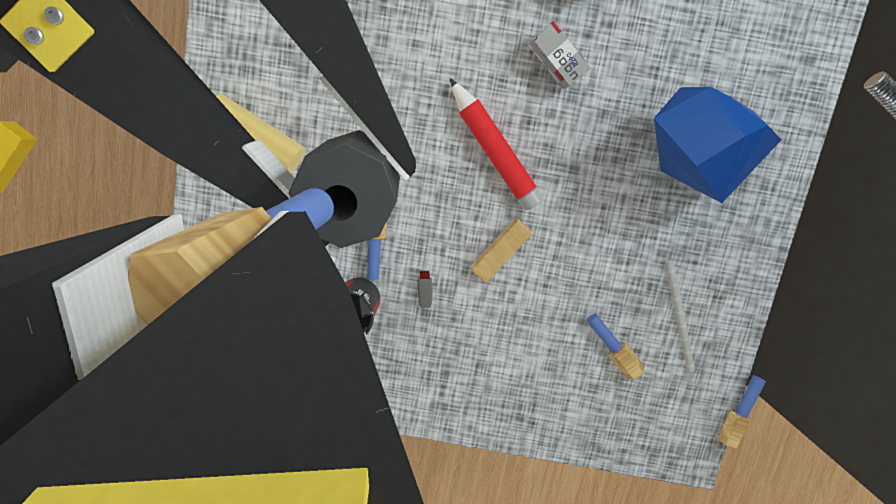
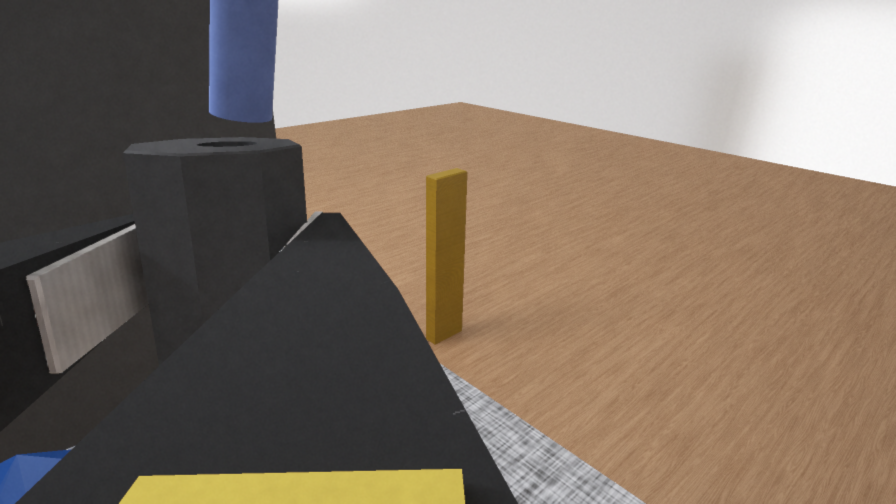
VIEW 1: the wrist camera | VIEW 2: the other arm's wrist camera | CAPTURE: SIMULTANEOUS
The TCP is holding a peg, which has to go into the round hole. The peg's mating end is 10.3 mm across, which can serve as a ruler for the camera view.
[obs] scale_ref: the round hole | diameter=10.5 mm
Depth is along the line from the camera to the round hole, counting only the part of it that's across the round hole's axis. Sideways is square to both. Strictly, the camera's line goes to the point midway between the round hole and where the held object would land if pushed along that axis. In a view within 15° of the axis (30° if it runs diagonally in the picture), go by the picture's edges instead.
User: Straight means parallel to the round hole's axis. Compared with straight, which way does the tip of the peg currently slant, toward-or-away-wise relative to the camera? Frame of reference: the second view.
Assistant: Away from the camera

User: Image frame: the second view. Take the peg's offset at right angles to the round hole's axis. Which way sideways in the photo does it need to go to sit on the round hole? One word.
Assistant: left

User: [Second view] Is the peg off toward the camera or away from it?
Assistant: toward

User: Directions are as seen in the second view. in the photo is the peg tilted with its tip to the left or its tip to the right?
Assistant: left

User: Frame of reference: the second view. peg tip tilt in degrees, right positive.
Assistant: -7
